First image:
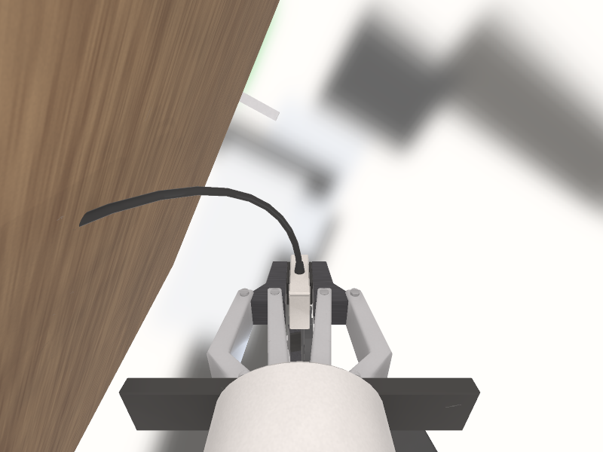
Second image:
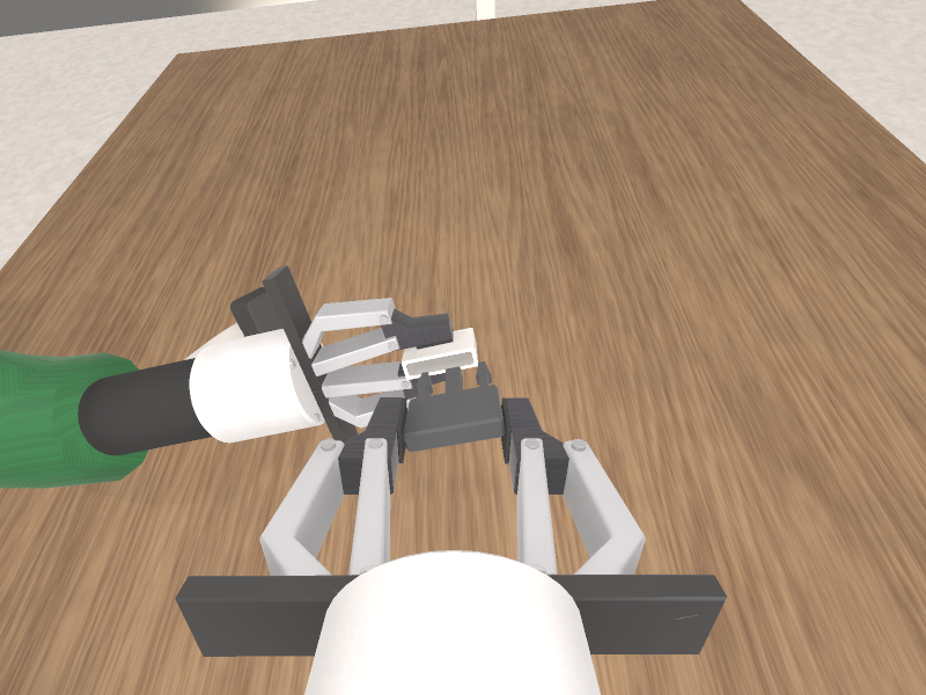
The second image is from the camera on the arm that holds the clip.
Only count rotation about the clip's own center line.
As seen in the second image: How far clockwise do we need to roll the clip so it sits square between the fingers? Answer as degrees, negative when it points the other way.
12.3

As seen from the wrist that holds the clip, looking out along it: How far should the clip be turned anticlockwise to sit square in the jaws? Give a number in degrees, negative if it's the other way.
-12.3

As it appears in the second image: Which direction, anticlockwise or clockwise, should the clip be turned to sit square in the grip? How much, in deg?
clockwise, 12.3 deg

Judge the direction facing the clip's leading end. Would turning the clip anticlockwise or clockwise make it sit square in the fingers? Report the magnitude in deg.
anticlockwise, 12.3 deg
